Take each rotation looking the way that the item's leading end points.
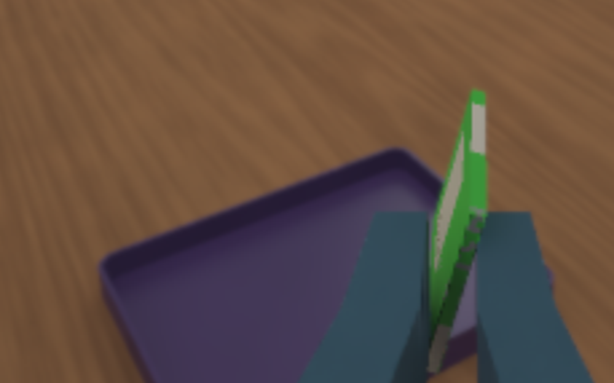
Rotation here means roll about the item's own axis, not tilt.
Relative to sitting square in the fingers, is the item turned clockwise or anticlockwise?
Clockwise

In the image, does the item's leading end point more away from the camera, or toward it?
Away
